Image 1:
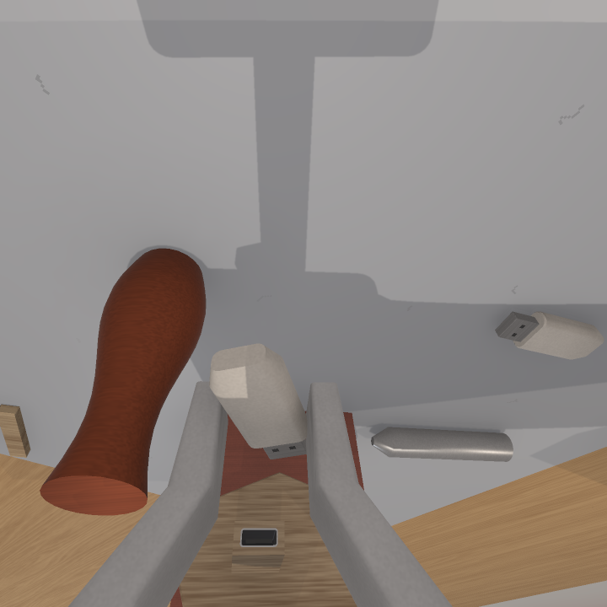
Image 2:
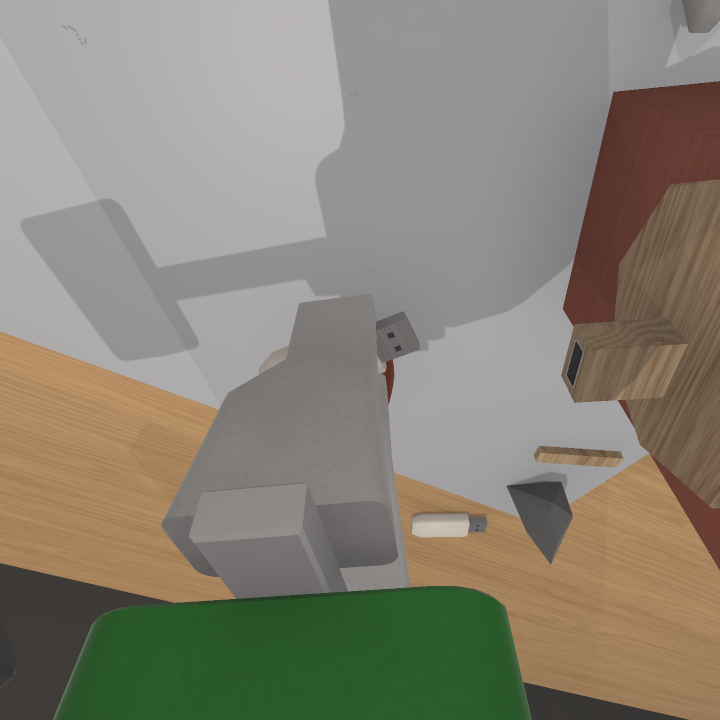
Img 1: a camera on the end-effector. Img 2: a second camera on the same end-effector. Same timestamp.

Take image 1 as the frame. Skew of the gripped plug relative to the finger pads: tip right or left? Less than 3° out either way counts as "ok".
right

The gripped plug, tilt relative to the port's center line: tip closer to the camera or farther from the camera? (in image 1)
farther

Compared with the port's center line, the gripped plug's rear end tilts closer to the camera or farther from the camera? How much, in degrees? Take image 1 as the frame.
5° closer

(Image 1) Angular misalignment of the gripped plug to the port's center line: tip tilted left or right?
right

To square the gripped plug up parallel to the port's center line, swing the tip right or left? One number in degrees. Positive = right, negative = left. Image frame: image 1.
-20

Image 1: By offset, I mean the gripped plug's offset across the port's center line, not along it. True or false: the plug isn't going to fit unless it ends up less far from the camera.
True

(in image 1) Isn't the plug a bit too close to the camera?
No
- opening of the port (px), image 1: (259, 537)
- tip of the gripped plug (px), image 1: (288, 450)
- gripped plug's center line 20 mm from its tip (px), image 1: (271, 418)
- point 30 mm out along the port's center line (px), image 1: (264, 505)
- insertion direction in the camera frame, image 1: [-0.14, 0.73, 0.67]
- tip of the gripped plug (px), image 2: (412, 330)
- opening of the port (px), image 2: (574, 364)
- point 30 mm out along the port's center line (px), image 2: (462, 371)
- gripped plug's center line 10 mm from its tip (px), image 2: (380, 342)
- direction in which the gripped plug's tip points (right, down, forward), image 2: [0.90, -0.33, -0.28]
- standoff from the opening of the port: 42.7 mm
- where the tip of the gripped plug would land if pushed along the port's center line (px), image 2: (564, 319)
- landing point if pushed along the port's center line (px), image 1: (276, 502)
